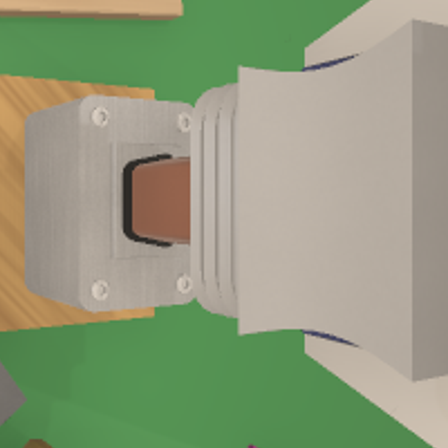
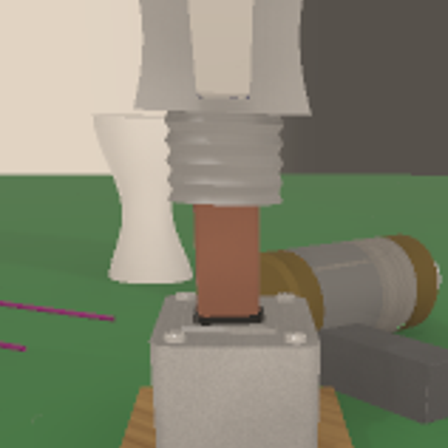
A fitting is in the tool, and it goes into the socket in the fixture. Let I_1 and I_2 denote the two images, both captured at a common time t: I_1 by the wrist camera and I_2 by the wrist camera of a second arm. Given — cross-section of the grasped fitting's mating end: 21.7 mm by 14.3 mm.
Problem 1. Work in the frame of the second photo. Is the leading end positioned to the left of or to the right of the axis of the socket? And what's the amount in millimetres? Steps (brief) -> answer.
Leading end at (229, 307), socket at (229, 313)
Gap along the axis ≈ 1.5 mm
Pushed straight in, it lands at (229, 313)
Its miss has a component of 0.0 px left
Scale that way ≈ 4.18 px/mm
Offset = 0.0 / 4.18 = 0.0 mm
Final answer: 0.0 mm
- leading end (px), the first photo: (153, 200)
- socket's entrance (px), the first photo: (149, 200)
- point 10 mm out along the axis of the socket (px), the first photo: (177, 200)
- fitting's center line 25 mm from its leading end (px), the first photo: (233, 200)
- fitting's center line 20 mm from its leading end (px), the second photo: (227, 218)
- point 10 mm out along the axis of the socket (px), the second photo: (228, 270)
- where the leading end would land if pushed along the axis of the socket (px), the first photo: (149, 200)
